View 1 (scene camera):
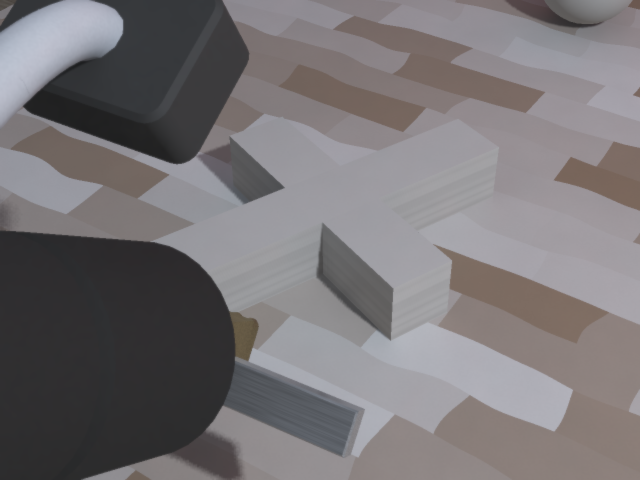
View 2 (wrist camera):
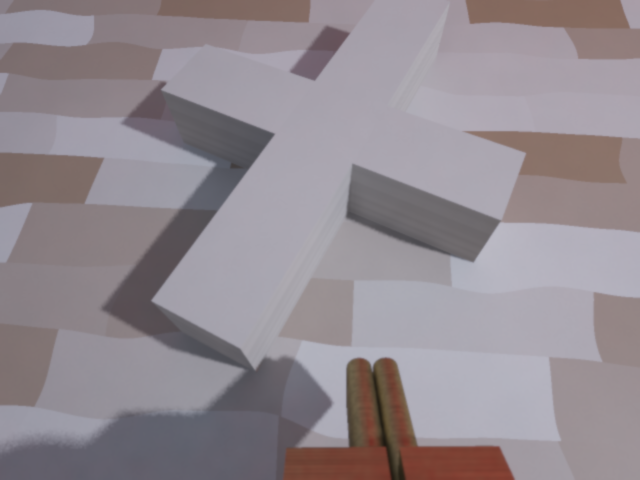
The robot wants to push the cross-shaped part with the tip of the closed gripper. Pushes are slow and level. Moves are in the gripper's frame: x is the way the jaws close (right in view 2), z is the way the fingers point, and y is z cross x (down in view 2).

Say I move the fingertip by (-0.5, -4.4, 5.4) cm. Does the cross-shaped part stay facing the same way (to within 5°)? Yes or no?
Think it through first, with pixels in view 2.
The push goes from (371, 385) to (340, 156).
In view 2, it goes mostly up.
The center of mass is at (332, 147). Projected to the push's height, it's at (332, 131).
The push's line passes through the center of mass.
Pushing up, through the center of mass, slides it with almost no turn.
Answer: Yes

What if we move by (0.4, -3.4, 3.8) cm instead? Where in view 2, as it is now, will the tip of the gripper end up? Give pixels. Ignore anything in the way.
(376, 197)

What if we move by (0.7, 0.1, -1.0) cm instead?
(409, 418)
